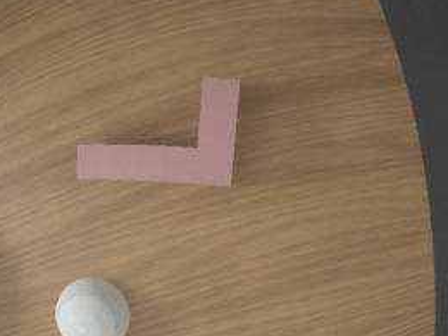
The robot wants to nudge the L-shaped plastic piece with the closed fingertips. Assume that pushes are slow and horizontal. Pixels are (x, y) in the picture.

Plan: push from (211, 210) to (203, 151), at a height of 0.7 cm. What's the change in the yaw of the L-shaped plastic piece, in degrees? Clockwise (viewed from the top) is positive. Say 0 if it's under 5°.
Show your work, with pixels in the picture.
In the picture, it goes mostly up.
The center of mass is at (175, 148).
The push's line passes right of the center of mass.
Pushing up, right of the center of mass, turns it counterclockwise.
Answer: -24
